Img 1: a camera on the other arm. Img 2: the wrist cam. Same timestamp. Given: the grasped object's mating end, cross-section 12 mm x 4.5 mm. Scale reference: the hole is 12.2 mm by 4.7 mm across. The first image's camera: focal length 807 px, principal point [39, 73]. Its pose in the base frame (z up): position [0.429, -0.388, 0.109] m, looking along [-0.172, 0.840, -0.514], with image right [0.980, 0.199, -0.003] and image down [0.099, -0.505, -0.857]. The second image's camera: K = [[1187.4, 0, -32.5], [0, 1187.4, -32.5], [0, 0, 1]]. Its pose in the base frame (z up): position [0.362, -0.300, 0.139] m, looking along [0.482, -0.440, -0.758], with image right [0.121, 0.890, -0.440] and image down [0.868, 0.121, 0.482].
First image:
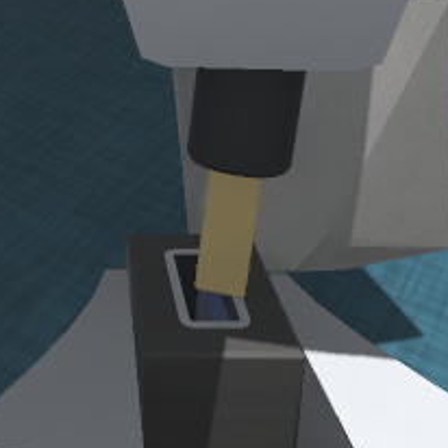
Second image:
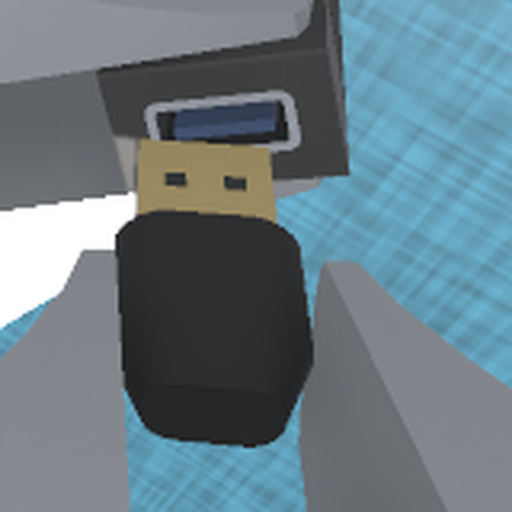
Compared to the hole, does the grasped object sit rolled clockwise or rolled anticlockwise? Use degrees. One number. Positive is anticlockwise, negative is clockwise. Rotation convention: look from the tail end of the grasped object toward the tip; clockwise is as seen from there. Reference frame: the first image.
-15
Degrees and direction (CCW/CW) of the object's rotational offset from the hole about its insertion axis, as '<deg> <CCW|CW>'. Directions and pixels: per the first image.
15 CW
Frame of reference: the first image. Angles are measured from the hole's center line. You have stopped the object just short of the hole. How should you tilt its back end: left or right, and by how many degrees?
Left, 4°
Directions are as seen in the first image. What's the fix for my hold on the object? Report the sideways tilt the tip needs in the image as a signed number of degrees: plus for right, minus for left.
4°
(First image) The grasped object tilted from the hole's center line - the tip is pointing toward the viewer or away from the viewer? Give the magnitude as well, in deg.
6 degrees toward
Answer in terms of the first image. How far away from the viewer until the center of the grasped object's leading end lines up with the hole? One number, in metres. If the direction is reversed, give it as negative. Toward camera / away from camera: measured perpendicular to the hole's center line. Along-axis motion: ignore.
0.002
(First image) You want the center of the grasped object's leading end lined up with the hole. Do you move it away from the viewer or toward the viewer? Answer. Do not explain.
Away
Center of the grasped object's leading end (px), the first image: [223, 266]
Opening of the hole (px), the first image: [204, 285]
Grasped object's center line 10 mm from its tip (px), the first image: [236, 170]
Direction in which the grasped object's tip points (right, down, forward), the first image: [-0.07, 0.97, 0.23]
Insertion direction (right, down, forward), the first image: [0.02, 0.95, 0.31]
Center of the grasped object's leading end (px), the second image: [202, 160]
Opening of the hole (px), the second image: [221, 126]
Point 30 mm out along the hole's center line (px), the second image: [198, 351]
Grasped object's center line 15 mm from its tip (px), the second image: [206, 275]
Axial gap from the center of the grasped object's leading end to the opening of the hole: 0.003 m
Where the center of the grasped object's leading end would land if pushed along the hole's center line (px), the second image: [204, 140]
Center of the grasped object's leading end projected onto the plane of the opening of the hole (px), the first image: [221, 296]
